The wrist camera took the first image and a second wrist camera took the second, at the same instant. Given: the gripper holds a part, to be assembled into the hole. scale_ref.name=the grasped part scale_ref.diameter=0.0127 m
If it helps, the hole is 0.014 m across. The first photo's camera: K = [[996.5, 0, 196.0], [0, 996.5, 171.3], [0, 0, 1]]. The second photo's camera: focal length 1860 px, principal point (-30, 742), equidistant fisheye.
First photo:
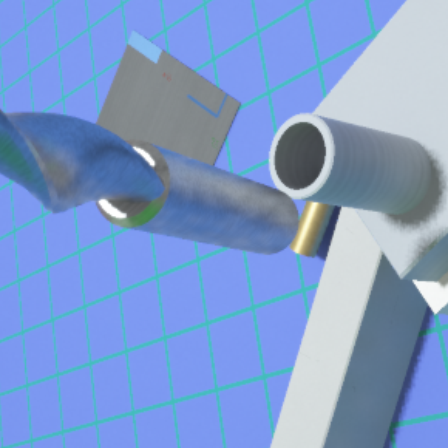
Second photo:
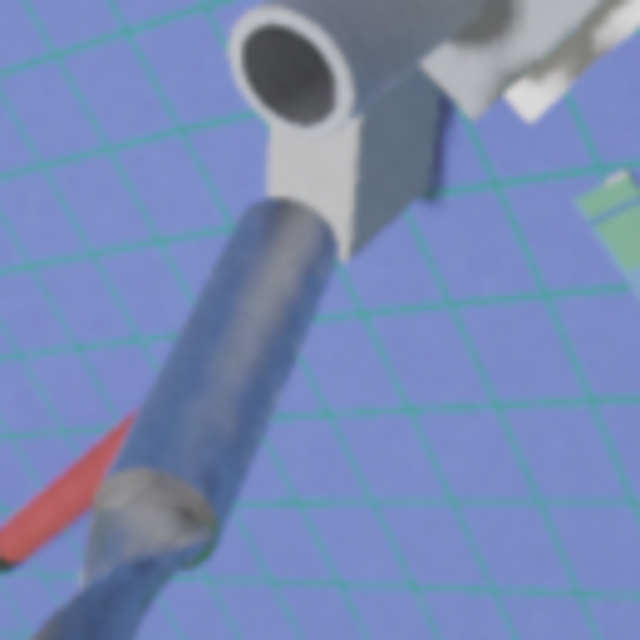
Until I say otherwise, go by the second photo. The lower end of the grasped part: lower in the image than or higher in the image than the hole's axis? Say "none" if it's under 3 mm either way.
lower

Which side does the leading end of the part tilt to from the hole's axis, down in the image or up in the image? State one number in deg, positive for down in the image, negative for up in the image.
-12

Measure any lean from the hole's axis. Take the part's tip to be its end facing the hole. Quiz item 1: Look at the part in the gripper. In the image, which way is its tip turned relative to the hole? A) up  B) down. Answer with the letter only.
A

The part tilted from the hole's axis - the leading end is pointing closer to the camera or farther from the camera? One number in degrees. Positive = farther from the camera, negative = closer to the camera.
18

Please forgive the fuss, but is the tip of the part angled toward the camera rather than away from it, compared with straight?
No

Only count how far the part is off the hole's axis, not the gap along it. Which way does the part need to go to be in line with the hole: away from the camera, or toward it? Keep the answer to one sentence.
It needs to go toward the camera.

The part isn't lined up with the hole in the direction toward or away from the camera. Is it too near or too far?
Too far

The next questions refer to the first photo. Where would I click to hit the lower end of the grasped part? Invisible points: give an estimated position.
(270, 221)

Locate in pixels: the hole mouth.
(299, 155)

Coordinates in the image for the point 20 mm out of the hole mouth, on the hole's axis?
(228, 141)

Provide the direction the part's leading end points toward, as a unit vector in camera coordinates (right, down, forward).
[0.44, 0.15, 0.89]

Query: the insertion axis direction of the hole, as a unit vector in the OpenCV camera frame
[0.74, 0.12, 0.66]

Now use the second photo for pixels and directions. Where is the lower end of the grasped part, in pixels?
(288, 238)

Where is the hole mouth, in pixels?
(288, 75)

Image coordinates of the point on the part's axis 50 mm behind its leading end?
(166, 499)

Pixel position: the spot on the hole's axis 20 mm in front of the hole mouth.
(188, 154)

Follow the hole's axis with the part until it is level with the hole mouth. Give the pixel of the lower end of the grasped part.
(347, 186)

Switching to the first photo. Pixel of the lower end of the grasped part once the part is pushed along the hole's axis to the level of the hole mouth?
(314, 227)

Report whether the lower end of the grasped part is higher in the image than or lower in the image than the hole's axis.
lower

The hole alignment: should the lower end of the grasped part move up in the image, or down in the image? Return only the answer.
up
